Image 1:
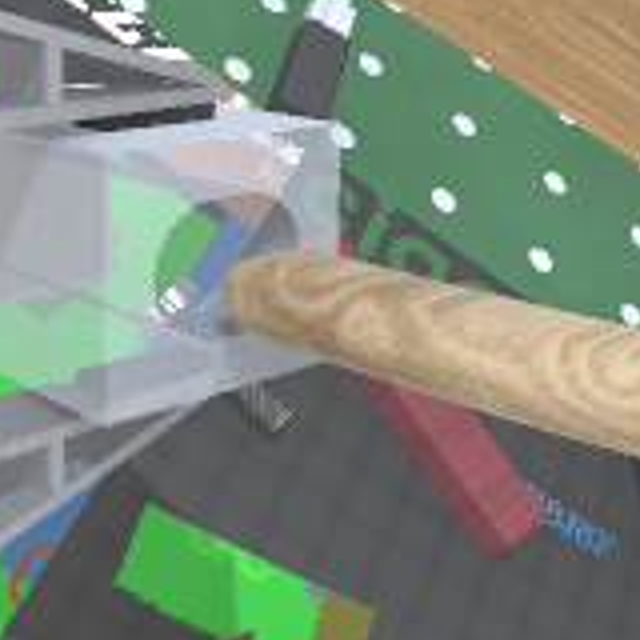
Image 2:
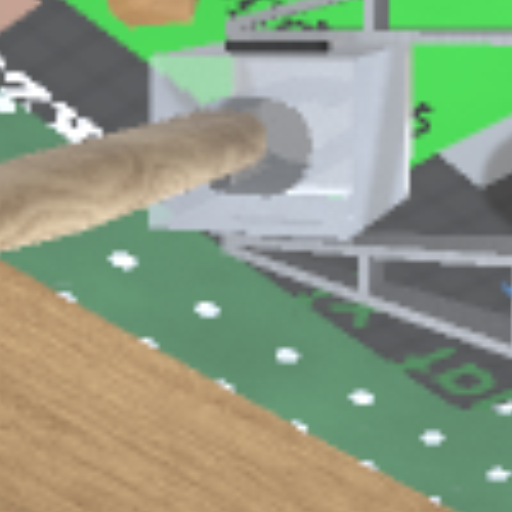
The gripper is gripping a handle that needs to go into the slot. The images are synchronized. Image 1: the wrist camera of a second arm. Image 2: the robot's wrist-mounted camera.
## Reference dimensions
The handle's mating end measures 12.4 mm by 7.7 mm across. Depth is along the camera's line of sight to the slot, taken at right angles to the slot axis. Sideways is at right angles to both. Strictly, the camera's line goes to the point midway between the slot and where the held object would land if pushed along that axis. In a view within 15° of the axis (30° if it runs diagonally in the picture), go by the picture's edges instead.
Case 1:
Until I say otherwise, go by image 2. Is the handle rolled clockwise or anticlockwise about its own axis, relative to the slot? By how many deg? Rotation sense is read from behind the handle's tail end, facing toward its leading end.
Clockwise, 2 deg
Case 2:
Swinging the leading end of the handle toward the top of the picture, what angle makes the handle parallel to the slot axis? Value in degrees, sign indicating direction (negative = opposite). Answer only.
1
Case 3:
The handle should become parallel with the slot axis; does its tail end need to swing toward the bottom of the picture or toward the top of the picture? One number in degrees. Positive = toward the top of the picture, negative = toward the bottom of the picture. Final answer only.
-1
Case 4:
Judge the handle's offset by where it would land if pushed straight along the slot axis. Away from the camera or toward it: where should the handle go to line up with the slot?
Toward it
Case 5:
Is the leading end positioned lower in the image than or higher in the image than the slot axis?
Higher
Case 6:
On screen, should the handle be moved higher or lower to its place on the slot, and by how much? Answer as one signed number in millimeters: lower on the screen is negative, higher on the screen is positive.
-2 mm
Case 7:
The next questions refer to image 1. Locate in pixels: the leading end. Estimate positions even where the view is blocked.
(251, 281)
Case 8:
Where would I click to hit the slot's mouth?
(230, 267)
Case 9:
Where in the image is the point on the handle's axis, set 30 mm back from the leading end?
(512, 357)
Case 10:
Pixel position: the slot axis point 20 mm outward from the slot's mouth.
(393, 313)
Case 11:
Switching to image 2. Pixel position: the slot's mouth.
(248, 146)
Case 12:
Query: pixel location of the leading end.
(233, 135)
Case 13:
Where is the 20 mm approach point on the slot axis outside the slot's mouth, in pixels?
(202, 165)
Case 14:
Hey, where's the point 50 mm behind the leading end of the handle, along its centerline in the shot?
(95, 179)
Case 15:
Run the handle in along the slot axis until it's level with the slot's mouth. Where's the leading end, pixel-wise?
(235, 134)
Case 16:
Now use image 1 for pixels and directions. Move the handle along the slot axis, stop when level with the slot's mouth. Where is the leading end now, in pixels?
(245, 280)
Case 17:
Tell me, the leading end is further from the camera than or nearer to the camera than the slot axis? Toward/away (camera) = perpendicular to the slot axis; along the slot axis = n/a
Further
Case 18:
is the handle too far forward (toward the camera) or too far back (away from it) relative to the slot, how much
too far back, 2 mm
